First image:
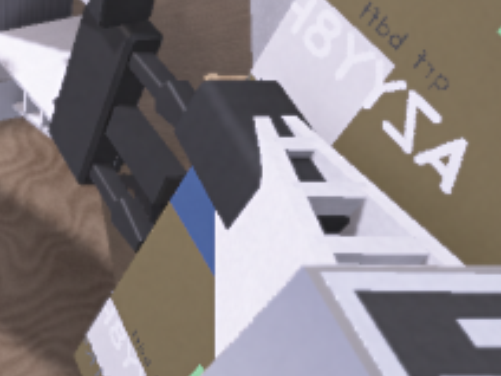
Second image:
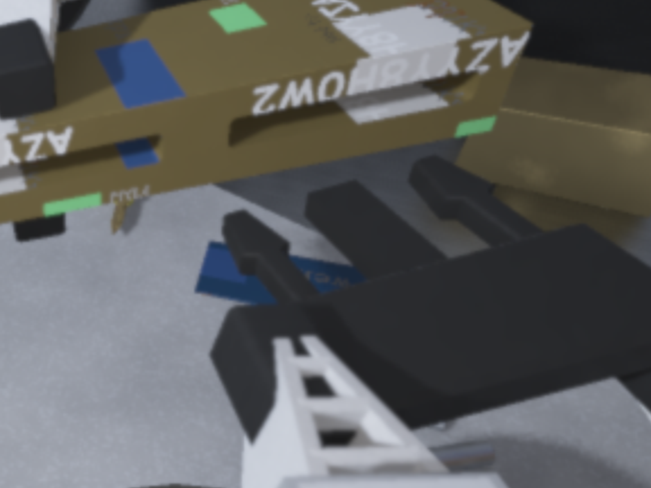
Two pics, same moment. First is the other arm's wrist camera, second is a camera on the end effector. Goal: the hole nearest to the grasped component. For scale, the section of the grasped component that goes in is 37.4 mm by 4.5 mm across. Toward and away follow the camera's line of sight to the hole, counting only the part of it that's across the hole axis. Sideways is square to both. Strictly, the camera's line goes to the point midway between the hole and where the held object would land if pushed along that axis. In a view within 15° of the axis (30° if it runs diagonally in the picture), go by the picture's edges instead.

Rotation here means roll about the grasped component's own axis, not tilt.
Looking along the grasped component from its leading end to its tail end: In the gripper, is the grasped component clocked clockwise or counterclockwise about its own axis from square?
Clockwise
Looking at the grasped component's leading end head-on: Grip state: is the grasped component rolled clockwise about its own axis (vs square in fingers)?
Yes
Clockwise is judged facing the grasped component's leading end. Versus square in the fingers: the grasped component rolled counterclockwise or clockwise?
Clockwise
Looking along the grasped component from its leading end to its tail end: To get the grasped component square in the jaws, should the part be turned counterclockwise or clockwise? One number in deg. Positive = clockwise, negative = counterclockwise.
-13
